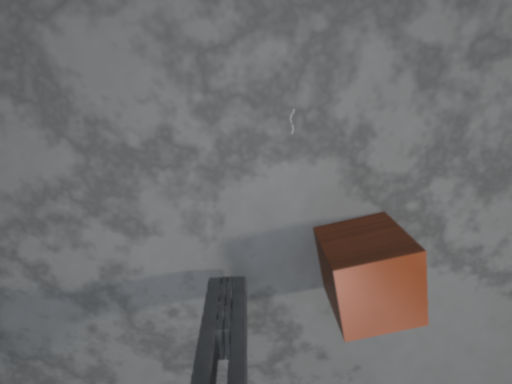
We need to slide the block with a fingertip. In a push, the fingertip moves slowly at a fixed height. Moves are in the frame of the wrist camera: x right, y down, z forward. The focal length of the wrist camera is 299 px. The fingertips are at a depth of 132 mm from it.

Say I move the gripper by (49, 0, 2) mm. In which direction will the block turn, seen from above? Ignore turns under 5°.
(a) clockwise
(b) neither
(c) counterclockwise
c

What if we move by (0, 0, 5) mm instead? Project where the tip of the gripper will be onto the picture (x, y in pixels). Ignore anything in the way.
(229, 285)

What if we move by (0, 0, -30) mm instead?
(220, 317)

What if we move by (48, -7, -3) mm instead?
(340, 274)
